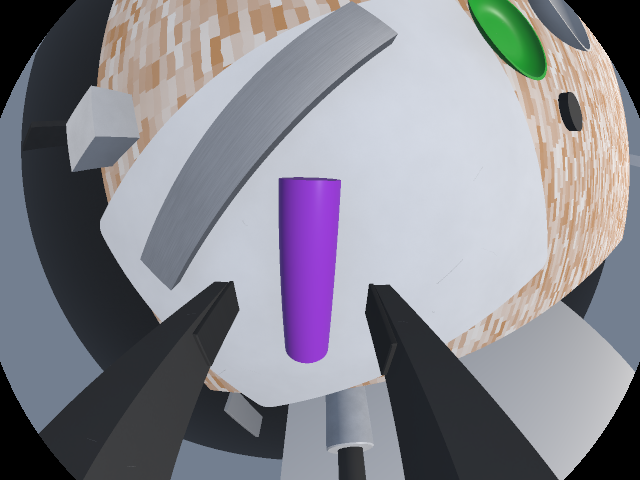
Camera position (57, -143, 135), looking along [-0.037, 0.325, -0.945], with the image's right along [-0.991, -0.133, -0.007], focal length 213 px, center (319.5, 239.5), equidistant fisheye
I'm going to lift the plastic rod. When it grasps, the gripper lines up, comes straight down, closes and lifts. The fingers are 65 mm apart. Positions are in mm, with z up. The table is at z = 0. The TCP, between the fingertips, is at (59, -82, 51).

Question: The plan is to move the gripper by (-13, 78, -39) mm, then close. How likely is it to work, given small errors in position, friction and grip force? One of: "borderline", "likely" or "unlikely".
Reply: borderline

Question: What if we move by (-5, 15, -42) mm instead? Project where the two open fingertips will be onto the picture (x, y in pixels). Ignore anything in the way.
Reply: (264, 281) and (357, 282)
